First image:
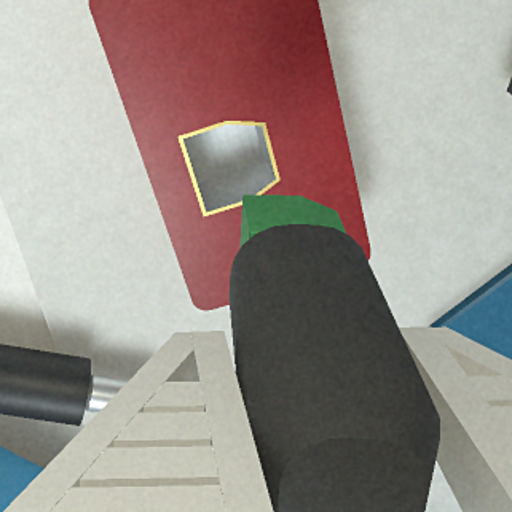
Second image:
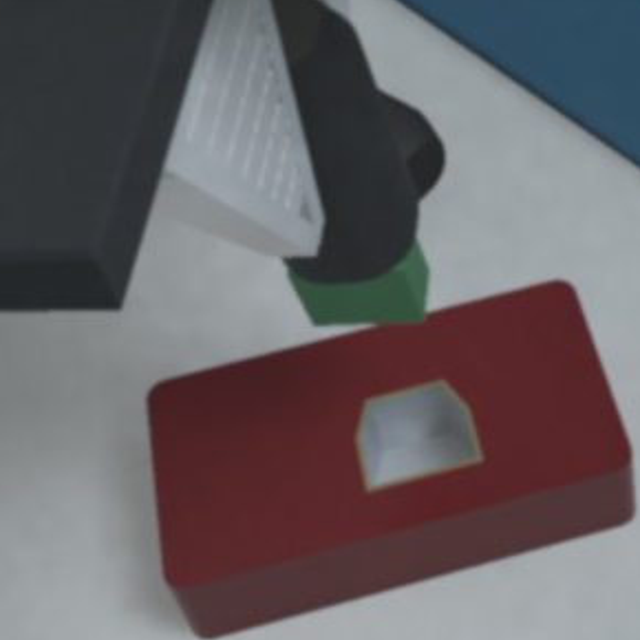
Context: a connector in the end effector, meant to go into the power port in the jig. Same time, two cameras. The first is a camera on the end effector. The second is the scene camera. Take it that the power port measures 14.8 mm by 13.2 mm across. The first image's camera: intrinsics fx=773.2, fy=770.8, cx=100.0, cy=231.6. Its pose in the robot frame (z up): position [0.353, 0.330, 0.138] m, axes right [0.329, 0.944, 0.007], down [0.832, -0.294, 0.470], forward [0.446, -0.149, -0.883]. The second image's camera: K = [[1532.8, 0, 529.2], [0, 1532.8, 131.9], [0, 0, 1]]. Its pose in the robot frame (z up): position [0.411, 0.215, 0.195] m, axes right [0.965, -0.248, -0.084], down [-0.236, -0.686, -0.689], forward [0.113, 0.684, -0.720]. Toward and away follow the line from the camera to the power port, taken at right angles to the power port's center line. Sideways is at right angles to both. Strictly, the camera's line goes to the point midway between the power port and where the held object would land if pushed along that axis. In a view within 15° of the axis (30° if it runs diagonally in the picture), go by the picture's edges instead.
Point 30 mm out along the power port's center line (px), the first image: (265, 249)
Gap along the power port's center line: 0.0301 m
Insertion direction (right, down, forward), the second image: [0.08, 0.69, 0.72]
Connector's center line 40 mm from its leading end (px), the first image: (334, 428)
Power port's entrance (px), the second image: (414, 432)
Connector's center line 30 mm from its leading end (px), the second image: (311, 139)
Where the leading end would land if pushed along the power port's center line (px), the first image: (247, 158)
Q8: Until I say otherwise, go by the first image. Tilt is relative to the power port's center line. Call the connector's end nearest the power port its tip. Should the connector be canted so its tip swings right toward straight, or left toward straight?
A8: Left
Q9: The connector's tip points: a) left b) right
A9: b
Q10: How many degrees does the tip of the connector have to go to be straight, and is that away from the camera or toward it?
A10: 6°, toward the camera
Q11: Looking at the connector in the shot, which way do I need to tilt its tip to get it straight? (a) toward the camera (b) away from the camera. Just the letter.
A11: a
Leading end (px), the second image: (374, 282)
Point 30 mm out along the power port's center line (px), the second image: (381, 300)
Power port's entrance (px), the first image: (231, 164)
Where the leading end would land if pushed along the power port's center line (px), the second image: (408, 415)
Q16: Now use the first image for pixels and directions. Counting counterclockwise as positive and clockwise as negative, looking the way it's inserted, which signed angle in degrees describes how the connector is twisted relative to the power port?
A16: -18°
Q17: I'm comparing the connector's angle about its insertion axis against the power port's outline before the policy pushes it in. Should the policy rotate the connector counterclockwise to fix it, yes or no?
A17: Yes.
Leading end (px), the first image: (286, 242)
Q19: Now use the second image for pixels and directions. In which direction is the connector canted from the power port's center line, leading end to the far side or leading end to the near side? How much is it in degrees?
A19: Far side, 5°
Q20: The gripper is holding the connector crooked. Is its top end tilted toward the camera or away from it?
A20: toward
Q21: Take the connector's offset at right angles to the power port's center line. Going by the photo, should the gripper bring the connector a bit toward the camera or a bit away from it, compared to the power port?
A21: A bit toward the camera, 2.9 mm.
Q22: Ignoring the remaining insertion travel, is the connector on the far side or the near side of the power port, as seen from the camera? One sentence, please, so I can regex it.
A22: It is on the far side.
